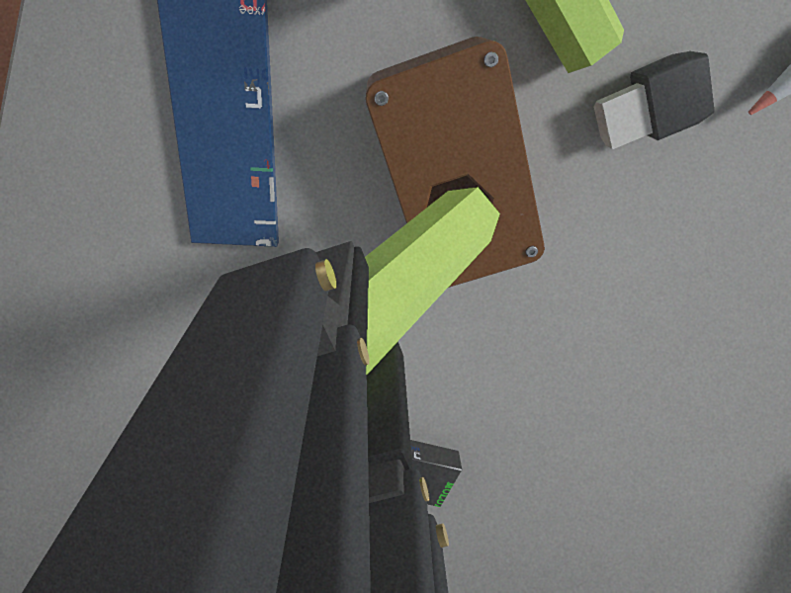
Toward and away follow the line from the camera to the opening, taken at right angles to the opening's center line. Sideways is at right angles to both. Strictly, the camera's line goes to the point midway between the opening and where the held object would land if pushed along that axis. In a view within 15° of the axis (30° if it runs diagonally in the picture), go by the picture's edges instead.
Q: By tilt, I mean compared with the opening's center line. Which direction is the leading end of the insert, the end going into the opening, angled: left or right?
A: right
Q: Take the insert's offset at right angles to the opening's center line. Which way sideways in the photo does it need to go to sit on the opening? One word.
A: left
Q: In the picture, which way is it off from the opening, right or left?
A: right
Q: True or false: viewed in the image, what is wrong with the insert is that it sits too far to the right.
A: True
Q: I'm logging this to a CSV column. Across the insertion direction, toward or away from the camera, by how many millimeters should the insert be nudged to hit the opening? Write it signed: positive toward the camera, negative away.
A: -2.9
